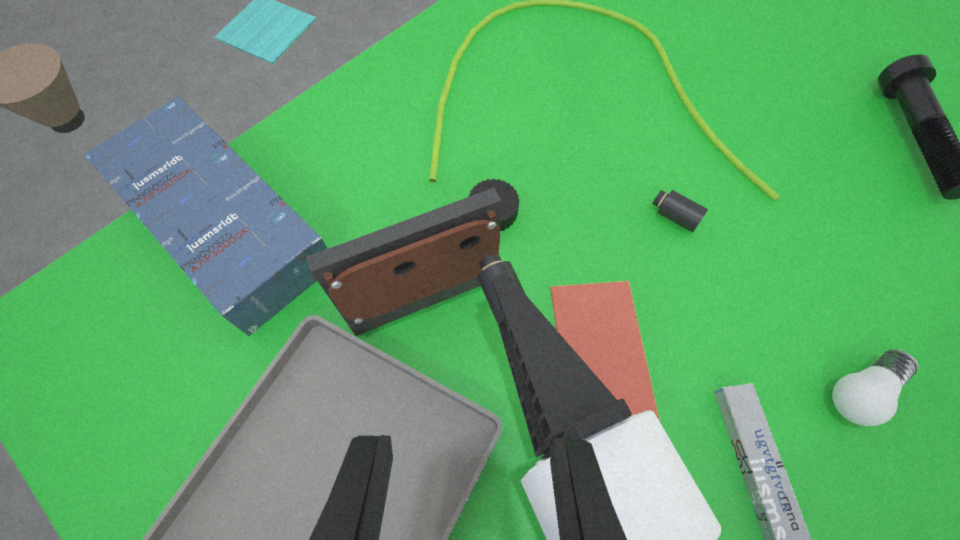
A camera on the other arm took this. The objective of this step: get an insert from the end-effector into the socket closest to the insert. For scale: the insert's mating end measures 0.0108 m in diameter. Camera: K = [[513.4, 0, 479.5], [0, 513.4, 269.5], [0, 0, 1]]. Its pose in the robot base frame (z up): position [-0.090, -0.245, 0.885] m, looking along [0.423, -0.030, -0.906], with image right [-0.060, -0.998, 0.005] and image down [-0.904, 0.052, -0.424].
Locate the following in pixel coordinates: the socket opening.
[469, 242]
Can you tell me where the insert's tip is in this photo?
[489, 259]
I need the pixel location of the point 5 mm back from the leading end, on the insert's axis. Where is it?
[493, 268]
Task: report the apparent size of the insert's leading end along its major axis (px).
21
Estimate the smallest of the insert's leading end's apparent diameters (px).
7
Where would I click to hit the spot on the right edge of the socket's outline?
[480, 237]
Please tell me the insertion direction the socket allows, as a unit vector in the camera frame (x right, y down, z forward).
[-0.40, -0.83, 0.39]
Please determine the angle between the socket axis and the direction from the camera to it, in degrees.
64
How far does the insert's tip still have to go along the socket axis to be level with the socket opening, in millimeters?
12 mm
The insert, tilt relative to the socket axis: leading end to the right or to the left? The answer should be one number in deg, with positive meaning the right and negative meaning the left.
2
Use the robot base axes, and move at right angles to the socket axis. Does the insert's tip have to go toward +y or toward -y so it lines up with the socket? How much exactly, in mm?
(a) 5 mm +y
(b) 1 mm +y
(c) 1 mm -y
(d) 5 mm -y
a
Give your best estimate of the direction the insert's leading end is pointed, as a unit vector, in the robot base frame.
[0.94, 0.33, 0.08]
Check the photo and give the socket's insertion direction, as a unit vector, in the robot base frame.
[0.94, 0.35, 0.00]
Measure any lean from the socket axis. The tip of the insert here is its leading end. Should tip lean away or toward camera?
away
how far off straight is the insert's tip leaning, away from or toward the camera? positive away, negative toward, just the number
-5°
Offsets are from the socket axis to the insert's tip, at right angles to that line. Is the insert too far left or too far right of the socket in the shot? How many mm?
Right, 5 mm
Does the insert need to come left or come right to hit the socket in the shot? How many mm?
Left, 5 mm
